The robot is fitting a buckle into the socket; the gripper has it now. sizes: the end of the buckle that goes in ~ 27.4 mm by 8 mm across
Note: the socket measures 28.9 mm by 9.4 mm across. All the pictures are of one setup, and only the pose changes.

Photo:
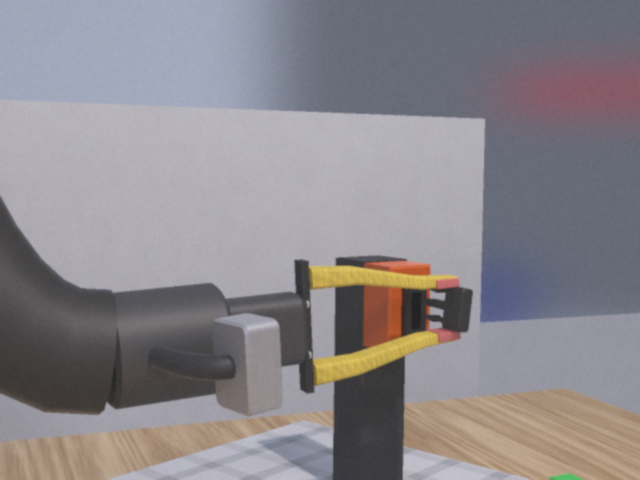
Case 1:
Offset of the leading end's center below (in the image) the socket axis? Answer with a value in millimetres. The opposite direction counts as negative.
-8.6
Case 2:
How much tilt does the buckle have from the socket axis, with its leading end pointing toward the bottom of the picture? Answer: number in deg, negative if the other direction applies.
-2
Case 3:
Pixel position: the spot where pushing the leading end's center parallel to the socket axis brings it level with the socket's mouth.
[417, 299]
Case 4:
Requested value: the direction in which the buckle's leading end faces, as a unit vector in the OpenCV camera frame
[-0.56, -0.11, 0.82]

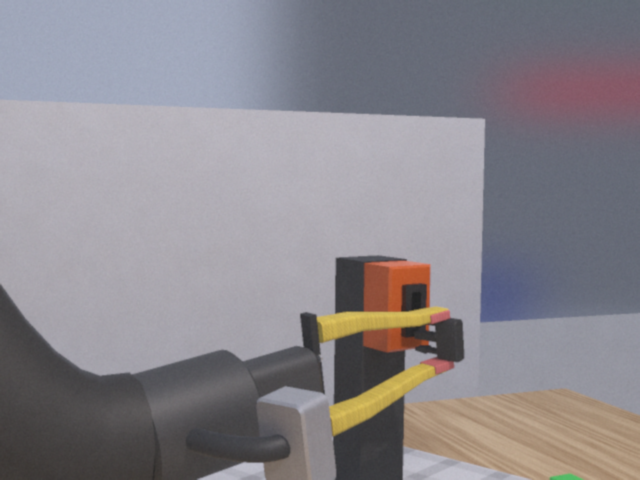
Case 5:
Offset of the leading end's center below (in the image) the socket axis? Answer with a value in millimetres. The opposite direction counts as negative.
17.1
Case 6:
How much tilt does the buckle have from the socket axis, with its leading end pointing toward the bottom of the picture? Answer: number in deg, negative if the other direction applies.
3
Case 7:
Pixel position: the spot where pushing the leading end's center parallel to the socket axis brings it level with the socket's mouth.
[415, 333]
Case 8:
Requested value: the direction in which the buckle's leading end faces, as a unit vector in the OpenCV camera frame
[-0.73, -0.06, 0.68]
